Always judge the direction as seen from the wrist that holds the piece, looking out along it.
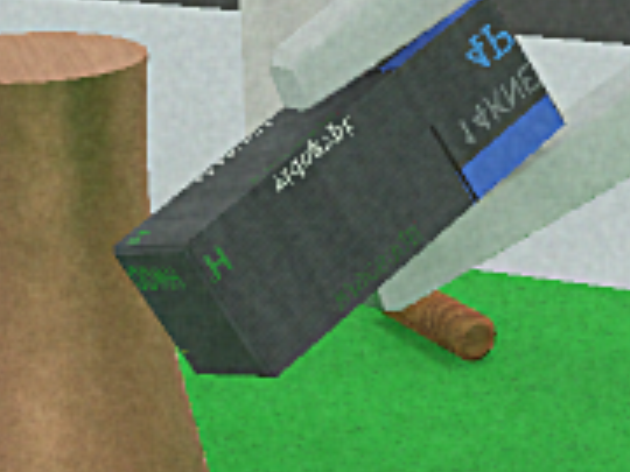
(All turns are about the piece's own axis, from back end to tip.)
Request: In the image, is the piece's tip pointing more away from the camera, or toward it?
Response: Toward

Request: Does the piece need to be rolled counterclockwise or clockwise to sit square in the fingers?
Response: Counterclockwise
